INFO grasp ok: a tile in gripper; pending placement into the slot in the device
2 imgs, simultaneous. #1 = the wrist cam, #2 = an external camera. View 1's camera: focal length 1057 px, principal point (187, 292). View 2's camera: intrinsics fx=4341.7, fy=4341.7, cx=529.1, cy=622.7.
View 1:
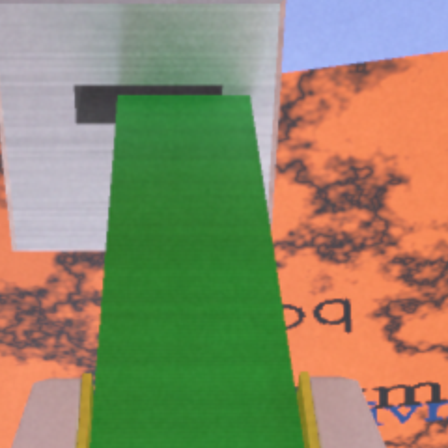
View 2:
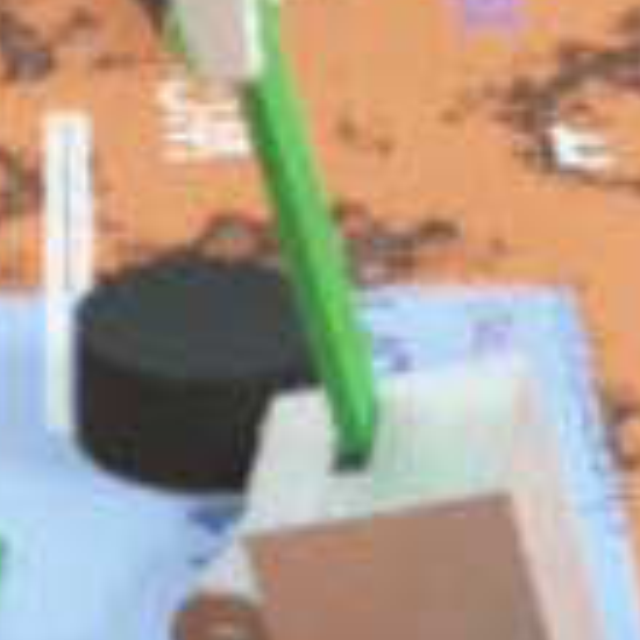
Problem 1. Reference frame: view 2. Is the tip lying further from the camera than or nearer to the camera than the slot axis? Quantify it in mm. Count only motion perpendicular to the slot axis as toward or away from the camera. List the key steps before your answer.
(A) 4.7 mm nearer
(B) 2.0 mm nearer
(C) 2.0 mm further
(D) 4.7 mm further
View 2: tip at (360, 421), slot at (355, 439)
View 1: tip at (183, 107), slot at (148, 104)
Let g be the gap along the axis, d the offset away from view 2's camera, and s the offset to the right in view 2
s ≈ 1.5 mm
In view 2 it looks 2.3 mm out along the axis: 0.89 g + 0.46 d = 2.3
In view 1 it looks 4.9 mm across the axis (right is positive): 0.96 d + 0.27 s = 4.9
Solving: g = 0.2 mm, d = 4.7 mm
=> D
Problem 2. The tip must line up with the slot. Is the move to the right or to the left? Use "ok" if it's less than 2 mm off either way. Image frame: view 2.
ok
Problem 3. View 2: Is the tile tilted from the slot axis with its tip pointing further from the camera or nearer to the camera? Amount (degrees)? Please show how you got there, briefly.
Tip at (360, 421)
50 mm back along its center line: (273, 118)
If it were straight, that would be at (273, 118)
The difference has a component of 0.0 px nearer to the camera
At about 2.79 px/mm, that's 0.0 / 2.79 = 0.0 mm
Its back end leans asin(0.0 / 50) = 0° that way
=> 0 deg
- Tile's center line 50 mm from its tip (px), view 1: (192, 330)
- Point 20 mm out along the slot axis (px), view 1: (146, 176)
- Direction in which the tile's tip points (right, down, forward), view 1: [-0.02, -0.59, 0.81]
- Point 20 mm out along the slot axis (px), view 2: (320, 320)
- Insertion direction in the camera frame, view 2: [0.23, 0.83, 0.50]
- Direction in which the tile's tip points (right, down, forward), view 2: [0.23, 0.83, 0.50]
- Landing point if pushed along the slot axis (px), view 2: (360, 422)
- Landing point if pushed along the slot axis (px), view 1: (183, 106)
